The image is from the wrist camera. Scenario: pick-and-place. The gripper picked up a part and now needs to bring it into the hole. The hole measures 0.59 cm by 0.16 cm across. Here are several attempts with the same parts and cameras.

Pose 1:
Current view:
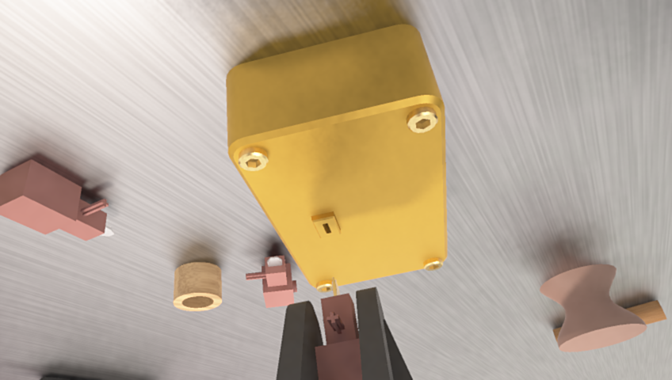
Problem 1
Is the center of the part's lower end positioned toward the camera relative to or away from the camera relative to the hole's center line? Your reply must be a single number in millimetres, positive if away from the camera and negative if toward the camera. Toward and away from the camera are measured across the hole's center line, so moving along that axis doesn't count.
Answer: 0.0
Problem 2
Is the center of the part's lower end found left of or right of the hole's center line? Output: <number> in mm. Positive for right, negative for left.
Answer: 0.0
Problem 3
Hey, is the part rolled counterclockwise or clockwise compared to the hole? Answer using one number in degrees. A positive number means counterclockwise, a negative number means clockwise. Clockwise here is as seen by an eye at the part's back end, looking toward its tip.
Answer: 0
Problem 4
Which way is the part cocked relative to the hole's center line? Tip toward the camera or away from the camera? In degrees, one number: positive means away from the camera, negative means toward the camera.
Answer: 0
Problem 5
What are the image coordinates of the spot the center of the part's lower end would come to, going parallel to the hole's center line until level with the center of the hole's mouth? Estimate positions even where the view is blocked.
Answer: (327, 228)
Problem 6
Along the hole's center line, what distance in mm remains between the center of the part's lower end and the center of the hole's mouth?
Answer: 15.3 mm

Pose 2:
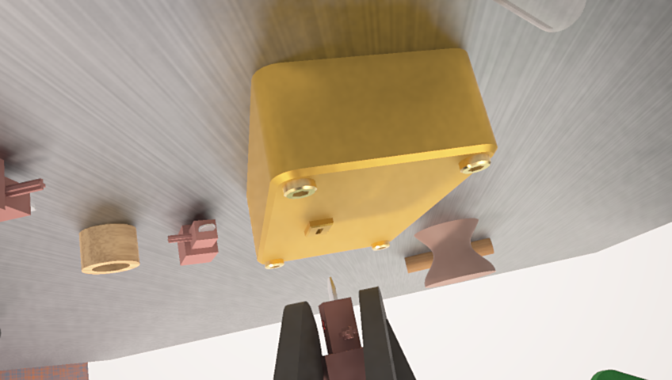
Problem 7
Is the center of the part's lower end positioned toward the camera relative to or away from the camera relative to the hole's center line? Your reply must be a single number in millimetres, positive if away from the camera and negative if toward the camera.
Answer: 0.0
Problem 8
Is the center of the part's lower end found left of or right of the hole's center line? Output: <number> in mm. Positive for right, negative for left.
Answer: 0.1
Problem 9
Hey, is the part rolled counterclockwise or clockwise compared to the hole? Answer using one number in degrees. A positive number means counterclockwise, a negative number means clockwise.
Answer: 0
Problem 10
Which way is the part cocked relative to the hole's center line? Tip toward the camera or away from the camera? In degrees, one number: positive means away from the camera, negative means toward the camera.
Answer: 0
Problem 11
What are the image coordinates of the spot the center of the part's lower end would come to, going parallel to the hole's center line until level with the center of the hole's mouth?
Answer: (319, 231)
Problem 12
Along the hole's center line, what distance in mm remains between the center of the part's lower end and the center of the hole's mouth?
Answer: 12.5 mm

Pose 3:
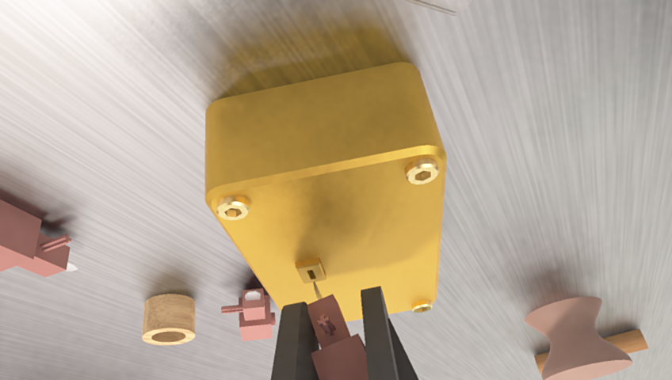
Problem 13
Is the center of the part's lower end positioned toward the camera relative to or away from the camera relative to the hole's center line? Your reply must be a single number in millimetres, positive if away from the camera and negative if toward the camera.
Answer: 4.2
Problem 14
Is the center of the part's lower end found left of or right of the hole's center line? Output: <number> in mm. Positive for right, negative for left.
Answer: 0.6
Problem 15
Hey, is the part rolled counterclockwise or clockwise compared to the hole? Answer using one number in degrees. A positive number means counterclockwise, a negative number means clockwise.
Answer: 3
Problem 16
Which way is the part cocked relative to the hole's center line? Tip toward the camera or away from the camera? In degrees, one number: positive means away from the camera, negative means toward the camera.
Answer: 1
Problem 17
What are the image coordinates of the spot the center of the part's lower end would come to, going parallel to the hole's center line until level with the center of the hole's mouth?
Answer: (314, 280)
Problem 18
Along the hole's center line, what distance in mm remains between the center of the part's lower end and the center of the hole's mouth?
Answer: 0.7 mm
